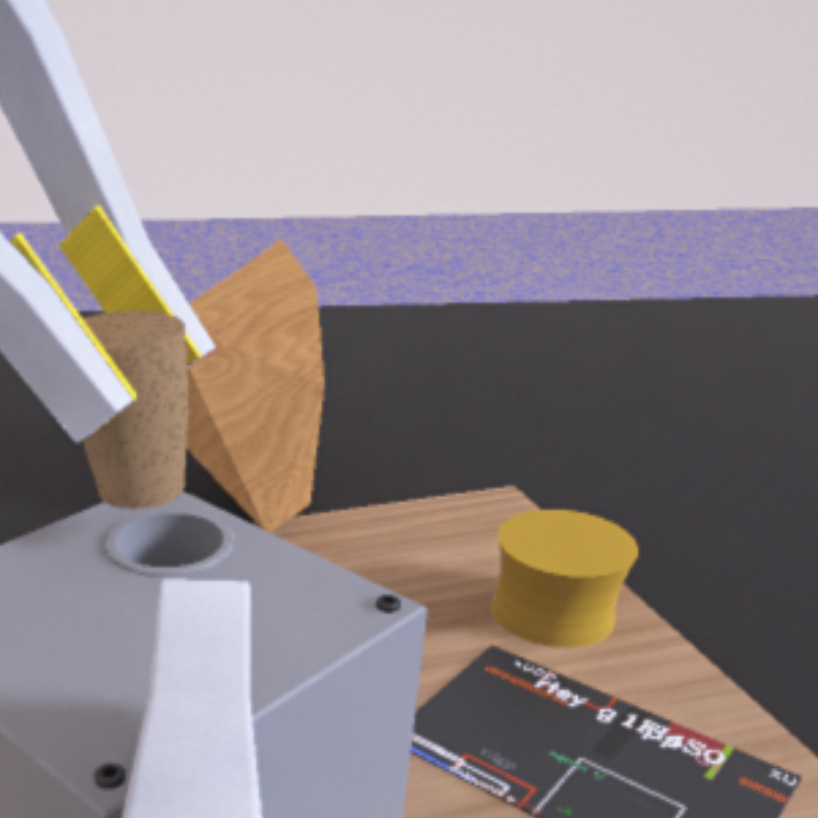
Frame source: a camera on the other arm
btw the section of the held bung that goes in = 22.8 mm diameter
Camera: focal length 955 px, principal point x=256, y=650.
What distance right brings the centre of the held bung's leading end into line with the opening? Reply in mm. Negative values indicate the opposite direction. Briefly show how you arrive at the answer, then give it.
Leading end at x=141, y=490, opening at x=169, y=539
Gap along the axis ≈ 10.5 mm
Pushed straight in, it lands at x=145, y=533
Its miss has a component of 23.4 px left
Scale that way ≈ 4.6 px/mm
Offset = 23.4 / 4.6 = 5.1 mm
So: 5.1
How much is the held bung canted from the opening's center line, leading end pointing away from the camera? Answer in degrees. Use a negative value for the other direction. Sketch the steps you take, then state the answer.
If it were straight, the held bung would be seen about 64° from end-on
It's seen about 65° from end-on
Its top leans 65 - 64 = 1° away from the camera, so its leading end points toward the camera
So: -1
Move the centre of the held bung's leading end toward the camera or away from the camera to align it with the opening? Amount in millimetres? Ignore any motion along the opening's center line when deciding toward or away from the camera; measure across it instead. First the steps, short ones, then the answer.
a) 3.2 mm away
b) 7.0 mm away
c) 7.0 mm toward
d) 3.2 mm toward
Leading end at x=141, y=490, opening at x=169, y=539
Gap along the axis ≈ 10.5 mm
Pushed straight in, it lands at x=145, y=533
Its miss has a component of 7.1 px away from the camera
Scale that way ≈ 2.23 px/mm
Offset = 7.1 / 2.23 = 3.2 mm
So: d
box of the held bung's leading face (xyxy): [100, 472, 183, 509]
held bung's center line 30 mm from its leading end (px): x=124, y=349
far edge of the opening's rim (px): x=166, y=513
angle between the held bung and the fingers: 37°
